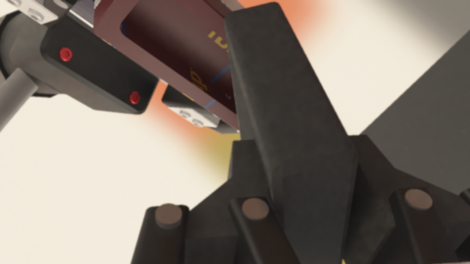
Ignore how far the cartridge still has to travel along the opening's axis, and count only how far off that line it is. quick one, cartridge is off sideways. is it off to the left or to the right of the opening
to the right
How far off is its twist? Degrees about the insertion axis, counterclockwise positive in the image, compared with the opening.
-36
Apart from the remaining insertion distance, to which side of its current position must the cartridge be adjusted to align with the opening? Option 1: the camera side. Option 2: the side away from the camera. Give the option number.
1
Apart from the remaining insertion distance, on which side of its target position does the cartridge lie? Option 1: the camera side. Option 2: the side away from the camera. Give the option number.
2
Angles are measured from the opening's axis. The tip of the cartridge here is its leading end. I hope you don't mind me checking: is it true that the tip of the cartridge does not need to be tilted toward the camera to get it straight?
No
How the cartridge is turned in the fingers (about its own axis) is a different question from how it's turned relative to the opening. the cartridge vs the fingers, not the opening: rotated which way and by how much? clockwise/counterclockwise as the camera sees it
counterclockwise, 13°
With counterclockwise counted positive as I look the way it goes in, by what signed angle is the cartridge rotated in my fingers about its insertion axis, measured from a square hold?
13°
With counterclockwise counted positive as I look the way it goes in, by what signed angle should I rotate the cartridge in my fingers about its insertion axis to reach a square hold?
-13°
